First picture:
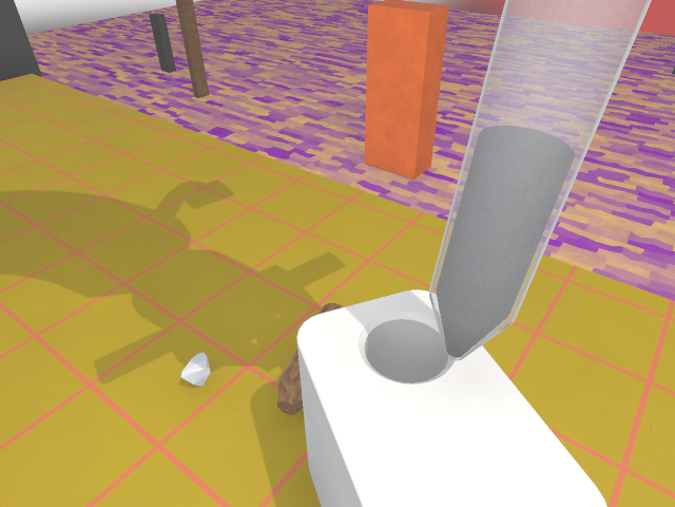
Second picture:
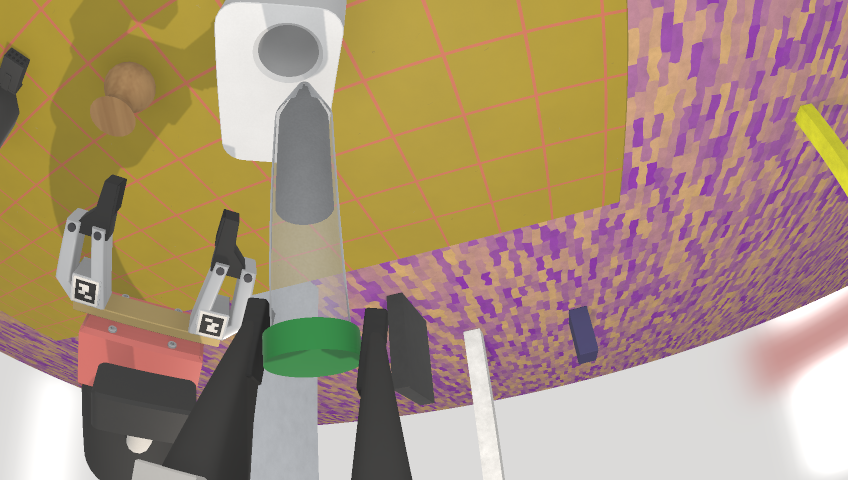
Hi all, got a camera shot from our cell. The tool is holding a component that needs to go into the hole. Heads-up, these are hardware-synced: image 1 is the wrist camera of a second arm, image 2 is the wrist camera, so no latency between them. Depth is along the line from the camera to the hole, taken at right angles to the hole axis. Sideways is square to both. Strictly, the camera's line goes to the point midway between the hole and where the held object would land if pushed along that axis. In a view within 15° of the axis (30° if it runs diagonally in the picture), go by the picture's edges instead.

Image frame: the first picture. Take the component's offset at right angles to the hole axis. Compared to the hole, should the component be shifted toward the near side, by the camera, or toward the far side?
Toward the far side, 5 mm.
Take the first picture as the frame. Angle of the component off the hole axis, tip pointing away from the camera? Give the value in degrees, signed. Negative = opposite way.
-1
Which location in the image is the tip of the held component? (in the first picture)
(454, 352)
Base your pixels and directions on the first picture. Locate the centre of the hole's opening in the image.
(406, 344)
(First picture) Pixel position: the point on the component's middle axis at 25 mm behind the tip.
(476, 288)
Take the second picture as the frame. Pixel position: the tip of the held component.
(304, 86)
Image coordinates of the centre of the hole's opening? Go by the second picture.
(287, 54)
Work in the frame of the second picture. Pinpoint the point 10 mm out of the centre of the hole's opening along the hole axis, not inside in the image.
(284, 66)
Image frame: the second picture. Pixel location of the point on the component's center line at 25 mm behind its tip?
(303, 125)
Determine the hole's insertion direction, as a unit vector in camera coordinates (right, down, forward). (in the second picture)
[-0.08, -0.82, 0.57]
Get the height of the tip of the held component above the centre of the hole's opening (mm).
6
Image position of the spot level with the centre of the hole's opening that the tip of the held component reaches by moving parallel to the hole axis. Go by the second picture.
(305, 79)
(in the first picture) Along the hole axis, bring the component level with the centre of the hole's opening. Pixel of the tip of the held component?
(451, 365)
